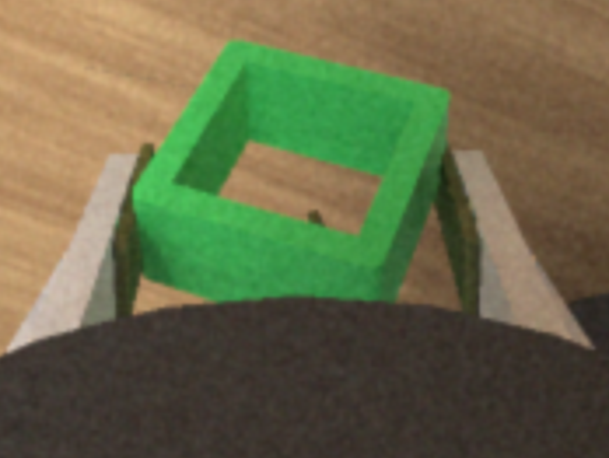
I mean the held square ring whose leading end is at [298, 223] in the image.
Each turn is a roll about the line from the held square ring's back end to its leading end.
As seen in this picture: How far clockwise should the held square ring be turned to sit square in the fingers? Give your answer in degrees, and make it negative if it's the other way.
-21
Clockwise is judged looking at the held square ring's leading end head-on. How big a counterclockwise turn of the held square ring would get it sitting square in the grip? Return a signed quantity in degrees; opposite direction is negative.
-21
